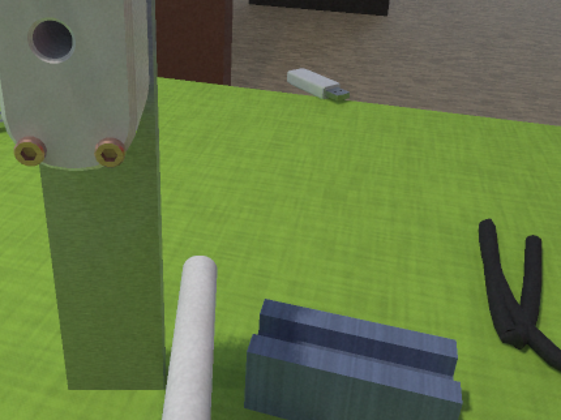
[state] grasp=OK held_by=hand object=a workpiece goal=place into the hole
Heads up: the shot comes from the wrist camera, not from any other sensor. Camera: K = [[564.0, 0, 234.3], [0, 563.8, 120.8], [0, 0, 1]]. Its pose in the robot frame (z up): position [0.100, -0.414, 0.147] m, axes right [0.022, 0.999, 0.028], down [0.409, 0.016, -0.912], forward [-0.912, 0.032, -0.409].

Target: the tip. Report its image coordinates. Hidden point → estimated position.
(200, 269)

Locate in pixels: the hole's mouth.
(51, 40)

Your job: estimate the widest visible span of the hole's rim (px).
42 px

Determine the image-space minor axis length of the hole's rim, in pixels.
36 px

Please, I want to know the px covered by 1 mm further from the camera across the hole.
5.0

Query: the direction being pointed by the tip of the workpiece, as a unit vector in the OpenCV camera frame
[0.00, -0.37, 0.93]

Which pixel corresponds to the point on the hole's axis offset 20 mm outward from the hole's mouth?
(16, 77)

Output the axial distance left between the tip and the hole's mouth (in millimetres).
8.9 mm

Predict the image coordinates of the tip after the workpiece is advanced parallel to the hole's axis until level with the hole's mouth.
(201, 243)

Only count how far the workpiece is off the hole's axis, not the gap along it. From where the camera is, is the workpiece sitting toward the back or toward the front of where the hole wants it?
back

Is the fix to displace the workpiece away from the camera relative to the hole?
No

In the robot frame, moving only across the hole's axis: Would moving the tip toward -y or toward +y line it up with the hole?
-y

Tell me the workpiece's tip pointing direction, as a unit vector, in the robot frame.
[-1.00, 0.02, -0.04]

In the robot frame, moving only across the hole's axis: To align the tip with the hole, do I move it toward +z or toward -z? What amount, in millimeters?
+z, 45.6 mm

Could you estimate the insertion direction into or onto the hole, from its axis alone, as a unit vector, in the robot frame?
[-1.00, 0.00, 0.00]

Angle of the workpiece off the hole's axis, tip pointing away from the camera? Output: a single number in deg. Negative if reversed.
2

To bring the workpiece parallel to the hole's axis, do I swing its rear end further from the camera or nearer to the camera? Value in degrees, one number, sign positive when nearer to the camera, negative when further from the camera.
-2

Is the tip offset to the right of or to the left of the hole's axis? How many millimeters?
Right, 40.6 mm

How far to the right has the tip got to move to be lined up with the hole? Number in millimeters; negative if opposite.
-40.6

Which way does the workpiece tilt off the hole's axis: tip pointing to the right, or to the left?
Right
